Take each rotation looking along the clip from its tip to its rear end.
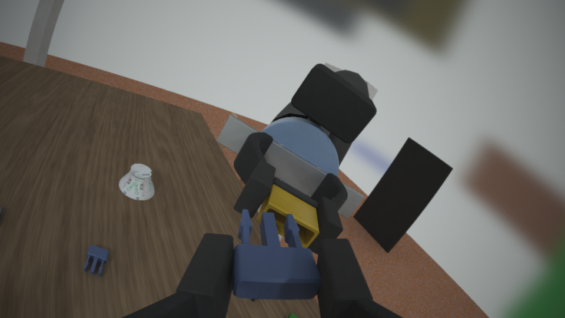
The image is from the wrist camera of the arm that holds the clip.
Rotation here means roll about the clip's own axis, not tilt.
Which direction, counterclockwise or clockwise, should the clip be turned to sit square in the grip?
Clockwise
